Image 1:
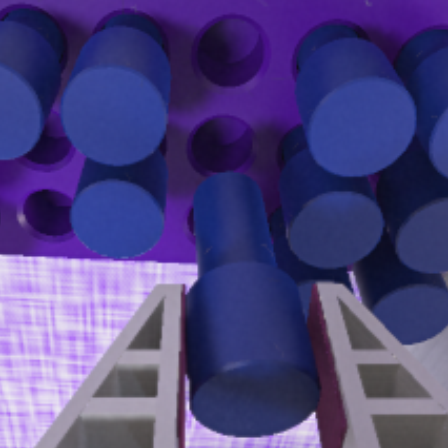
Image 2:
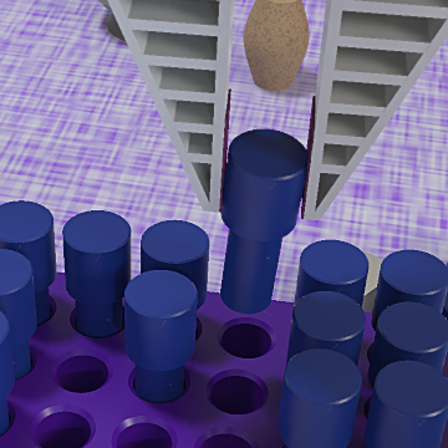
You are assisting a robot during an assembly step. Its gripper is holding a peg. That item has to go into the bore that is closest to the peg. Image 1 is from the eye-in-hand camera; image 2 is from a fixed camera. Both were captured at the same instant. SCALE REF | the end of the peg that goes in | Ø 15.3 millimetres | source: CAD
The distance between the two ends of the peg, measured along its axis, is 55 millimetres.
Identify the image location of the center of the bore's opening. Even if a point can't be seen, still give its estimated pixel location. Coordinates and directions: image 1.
(222, 148)
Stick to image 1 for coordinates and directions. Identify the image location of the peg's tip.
(226, 197)
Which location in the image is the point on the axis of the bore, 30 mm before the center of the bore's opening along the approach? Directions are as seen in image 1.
(225, 210)
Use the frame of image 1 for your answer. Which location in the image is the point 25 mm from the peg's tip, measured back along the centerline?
(237, 274)
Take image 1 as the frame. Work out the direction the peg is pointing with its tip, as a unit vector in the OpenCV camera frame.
[-0.03, -0.72, 0.70]
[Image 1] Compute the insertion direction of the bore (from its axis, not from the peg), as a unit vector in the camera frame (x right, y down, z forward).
[0.03, -0.67, 0.74]
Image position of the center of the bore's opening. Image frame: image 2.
(237, 391)
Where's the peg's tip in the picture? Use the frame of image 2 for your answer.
(245, 298)
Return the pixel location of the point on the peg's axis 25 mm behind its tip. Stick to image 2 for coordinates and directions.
(255, 236)
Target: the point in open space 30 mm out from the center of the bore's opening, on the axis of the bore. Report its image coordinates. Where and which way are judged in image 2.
(243, 321)
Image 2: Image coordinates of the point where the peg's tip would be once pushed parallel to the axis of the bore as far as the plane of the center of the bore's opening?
(238, 378)
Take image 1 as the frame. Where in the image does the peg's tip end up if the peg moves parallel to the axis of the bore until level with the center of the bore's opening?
(222, 128)
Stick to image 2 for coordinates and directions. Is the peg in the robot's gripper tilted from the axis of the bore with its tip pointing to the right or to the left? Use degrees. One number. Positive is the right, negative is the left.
-3
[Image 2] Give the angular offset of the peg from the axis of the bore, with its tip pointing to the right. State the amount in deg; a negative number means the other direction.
-3
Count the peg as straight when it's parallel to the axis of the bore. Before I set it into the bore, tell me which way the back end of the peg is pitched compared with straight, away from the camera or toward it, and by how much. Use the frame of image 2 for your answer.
Toward the camera by 4°
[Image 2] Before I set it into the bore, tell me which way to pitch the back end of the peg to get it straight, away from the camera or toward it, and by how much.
Away from the camera by 4°
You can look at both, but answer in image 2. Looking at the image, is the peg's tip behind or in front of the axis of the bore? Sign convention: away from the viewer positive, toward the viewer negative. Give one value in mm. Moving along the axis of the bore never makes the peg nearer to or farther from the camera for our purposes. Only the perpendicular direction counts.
6
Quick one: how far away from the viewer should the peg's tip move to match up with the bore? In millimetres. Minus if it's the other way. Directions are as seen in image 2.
-6
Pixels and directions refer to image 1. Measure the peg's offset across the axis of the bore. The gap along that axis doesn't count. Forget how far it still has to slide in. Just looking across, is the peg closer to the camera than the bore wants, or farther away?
closer
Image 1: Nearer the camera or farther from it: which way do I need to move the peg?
Farther from it.
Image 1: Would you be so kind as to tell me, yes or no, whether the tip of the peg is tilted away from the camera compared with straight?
No
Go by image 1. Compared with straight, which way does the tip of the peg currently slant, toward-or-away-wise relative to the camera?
Toward the camera
